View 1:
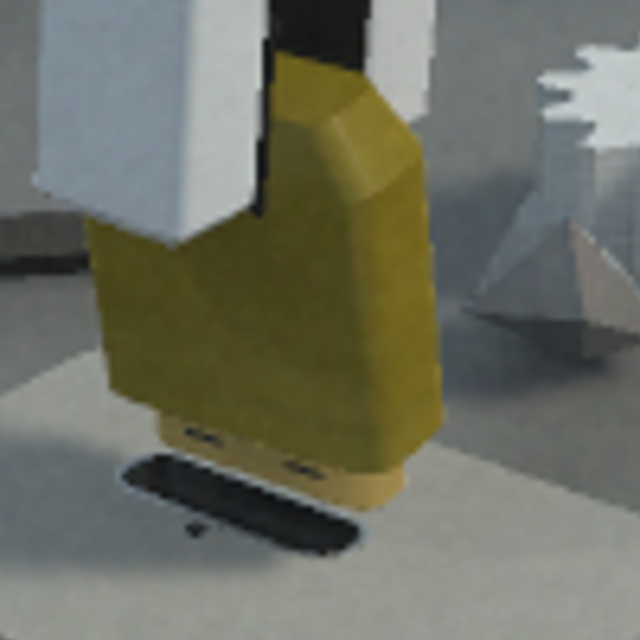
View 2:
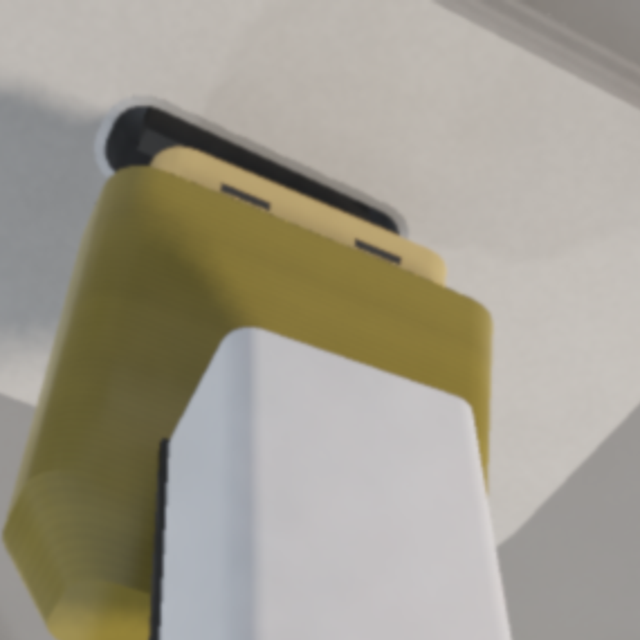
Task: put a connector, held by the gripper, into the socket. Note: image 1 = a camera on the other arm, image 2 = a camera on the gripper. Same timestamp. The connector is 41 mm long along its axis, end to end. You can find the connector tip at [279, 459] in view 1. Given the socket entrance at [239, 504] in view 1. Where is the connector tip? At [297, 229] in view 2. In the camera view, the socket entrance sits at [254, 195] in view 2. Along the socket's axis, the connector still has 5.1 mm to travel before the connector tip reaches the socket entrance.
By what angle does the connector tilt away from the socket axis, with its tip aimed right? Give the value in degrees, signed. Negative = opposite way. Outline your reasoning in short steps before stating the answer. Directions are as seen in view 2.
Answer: Tip at [297, 229]
10 mm back along its center line: [284, 317]
If it were straight, that would be at [292, 305]
The difference has a component of 6.9 px left
At about 12.8 px/mm, that's 6.9 / 12.8 = 0.5 mm
Its tail end leans asin(0.5 / 10) = 3° that way, so its tip points right
=> 3

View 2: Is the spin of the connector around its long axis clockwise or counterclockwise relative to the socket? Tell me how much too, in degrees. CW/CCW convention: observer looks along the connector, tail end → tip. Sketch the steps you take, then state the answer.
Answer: Across its tip, its midline runs from [148, 167] to [437, 287]
Matched to the socket, that would run from [150, 163] to [434, 291]
So it's rolled about 2° counterclockwise
=> counterclockwise, 2°

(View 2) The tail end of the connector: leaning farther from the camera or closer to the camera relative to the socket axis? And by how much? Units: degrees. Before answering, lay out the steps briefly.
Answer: If it were straight, the connector would be seen about 35° from end-on
It's seen about 42° from end-on
Its tail end leans 42 - 35 = 7° farther from the camera, so its tip points closer to the camera
=> farther, 7°

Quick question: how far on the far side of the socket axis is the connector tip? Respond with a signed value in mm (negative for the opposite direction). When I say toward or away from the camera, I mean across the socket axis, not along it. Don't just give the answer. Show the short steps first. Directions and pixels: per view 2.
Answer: View 2: tip at [297, 229], socket at [254, 195]
View 1: tip at [279, 459], socket at [239, 504]
Let g be the gap along the axis, d the offset away from view 2's camera, and s the offset to the right in view 2
s ≈ 3.8 mm
In view 2 it looks 2.3 mm out along the axis: 0.55 g + 0.83 d - 0.02 s = 2.3
In view 1 it looks 4.1 mm out along the axis: 0.87 g - 0.47 d - 0.14 s = 4.1
Solving: g = 5.1 mm, d = -0.5 mm
=> -0.5
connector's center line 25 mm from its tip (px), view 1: [253, 234]
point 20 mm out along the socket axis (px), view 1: [237, 315]
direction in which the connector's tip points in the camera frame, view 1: [0.14, 0.79, 0.59]
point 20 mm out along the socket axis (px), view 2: [239, 347]
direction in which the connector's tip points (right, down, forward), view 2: [0.13, -0.84, 0.52]
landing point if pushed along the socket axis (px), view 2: [299, 194]
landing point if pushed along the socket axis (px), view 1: [279, 506]

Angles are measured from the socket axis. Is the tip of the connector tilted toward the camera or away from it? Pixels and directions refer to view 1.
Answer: away
